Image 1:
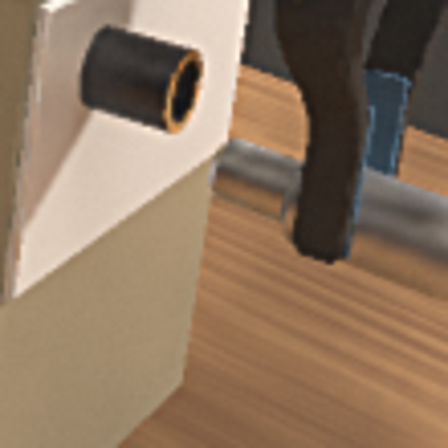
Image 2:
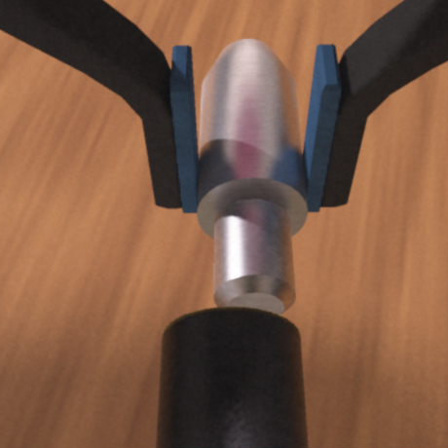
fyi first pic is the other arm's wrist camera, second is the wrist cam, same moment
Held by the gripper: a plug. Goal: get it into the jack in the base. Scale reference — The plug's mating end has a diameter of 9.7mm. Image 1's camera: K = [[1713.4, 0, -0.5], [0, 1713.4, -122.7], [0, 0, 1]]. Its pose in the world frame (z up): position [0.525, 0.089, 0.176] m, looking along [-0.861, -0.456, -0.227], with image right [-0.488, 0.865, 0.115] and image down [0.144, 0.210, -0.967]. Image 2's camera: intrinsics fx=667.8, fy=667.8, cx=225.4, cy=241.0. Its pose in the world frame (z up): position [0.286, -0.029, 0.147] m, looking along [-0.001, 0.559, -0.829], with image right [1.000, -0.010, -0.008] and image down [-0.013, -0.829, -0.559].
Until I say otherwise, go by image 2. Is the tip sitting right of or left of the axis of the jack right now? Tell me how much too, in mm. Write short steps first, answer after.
Tip at (255, 308), jack at (231, 339)
Gap along the axis ≈ 8.1 mm
Pushed straight in, it lands at (257, 374)
Its miss has a component of 25.1 px right
Scale that way ≈ 9.64 px/mm
Offset = 25.1 / 9.64 = 2.6 mm
Answer: 2.6 mm right

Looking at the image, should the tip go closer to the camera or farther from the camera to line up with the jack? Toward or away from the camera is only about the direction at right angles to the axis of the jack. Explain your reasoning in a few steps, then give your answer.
Image 2: tip at (255, 308), jack at (231, 339)
Image 1: tip at (217, 164), jack at (184, 91)
Let g be the gap along the axis, d the offset away from image 2's camera, and s the offset to the right in image 2
s ≈ 2.6 mm
In image 2 it looks 3.6 mm out along the axis: 0.9 g - 0.43 d + 0.01 s = 3.6
In image 1 it looks 9.1 mm across the axis (down is positive): 0.94 d + 0.33 s = 9.1
Solving: g = 8.2 mm, d = 8.8 mm
Answer: Closer

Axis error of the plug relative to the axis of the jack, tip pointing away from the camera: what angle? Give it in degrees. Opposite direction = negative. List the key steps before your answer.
Tip at (255, 308)
30 mm back along its center line: (249, 129)
If it were straight, that would be at (249, 120)
The difference has a component of 8.5 px farther from the camera
At about 4.95 px/mm, that's 8.5 / 4.95 = 1.7 mm
Its tail end leans asin(1.7 / 30) = 3° that way, so its tip points closer to the camera
Answer: -3

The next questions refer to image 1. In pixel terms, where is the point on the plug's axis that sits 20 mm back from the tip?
(341, 210)

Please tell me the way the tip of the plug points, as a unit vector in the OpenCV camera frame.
[-0.85, -0.27, 0.45]

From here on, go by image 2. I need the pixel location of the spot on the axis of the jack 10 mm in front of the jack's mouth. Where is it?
(230, 254)

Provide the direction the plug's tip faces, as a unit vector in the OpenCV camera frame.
[0.00, 0.80, -0.61]

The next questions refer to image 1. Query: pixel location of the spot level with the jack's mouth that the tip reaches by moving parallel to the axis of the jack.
(169, 149)
